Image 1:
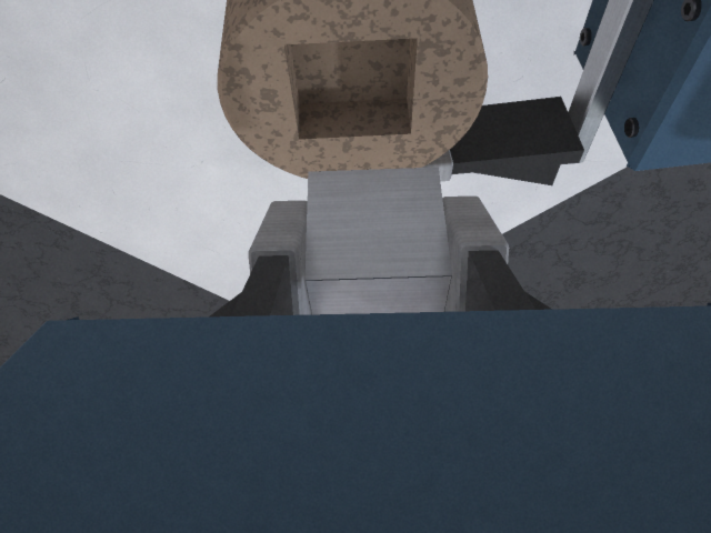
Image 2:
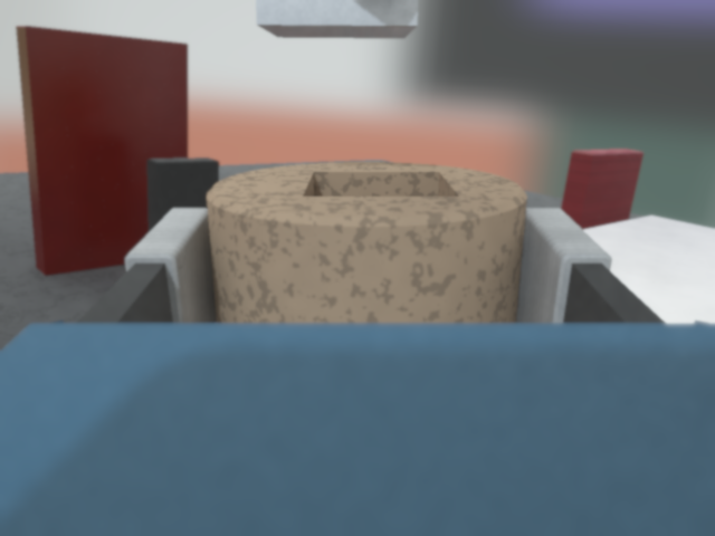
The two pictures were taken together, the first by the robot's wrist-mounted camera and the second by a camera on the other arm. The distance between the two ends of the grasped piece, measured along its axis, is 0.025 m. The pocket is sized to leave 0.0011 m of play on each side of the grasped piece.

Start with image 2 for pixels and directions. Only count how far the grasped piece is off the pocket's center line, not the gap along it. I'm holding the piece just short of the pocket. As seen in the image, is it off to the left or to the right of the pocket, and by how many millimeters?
To the left, 7.3 mm
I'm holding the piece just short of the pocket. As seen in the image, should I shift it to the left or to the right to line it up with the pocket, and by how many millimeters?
To the right, 7.3 mm
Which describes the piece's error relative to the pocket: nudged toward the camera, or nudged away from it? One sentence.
It's nudged toward the camera.
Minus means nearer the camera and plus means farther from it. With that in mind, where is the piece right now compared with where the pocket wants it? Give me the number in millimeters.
-3.2 mm
